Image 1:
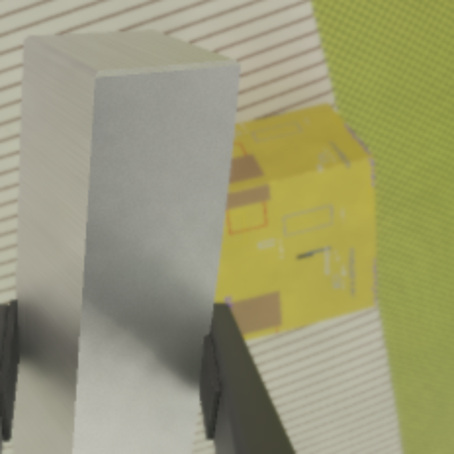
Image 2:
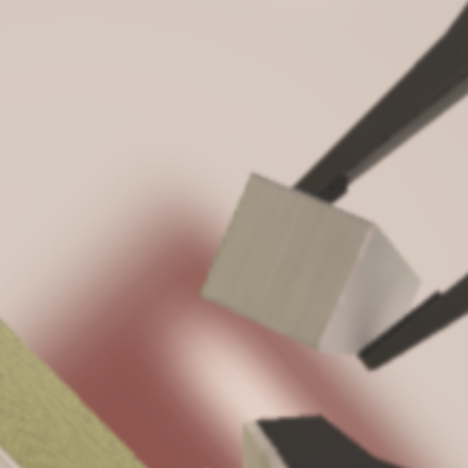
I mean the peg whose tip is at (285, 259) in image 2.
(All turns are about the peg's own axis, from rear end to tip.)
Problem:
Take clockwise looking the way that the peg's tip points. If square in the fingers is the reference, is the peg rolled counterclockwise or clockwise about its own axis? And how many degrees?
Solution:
clockwise, 27.6°
